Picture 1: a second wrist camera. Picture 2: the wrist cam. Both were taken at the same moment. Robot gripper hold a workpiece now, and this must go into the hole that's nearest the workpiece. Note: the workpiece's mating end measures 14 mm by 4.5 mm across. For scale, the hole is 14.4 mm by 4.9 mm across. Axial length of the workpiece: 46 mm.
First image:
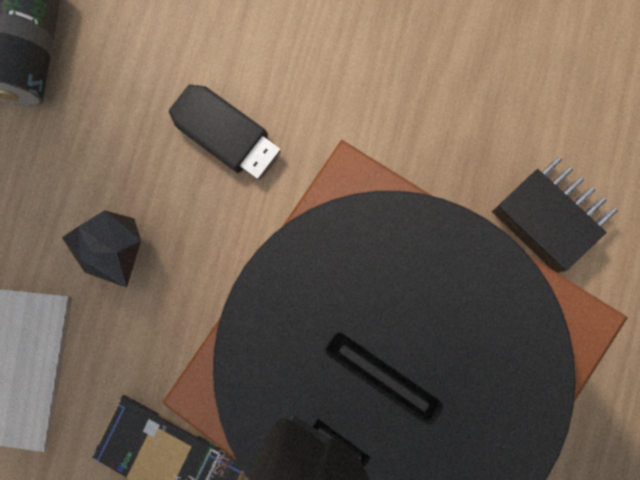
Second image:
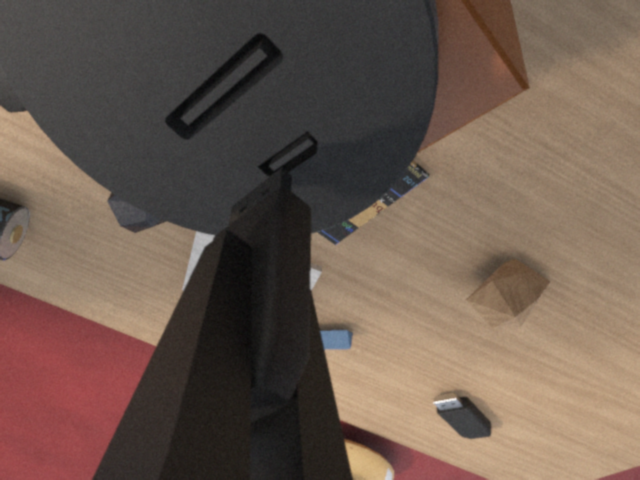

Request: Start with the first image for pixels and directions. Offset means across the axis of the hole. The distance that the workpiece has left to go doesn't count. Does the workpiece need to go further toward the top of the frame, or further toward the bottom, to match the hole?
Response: Further toward the bottom
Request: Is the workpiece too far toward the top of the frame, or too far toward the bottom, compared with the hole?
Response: Too far toward the top
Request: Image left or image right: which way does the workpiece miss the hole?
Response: Image left
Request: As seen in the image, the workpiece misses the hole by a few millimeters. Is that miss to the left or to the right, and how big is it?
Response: To the left, 4.4 mm
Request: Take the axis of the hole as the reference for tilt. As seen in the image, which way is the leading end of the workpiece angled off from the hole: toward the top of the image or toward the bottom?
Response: top
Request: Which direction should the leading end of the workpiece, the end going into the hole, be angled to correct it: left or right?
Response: right
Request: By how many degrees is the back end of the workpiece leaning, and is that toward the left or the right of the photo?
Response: 4°, toward the right.
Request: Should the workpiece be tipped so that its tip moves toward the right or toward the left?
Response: Its tip should move toward the right.
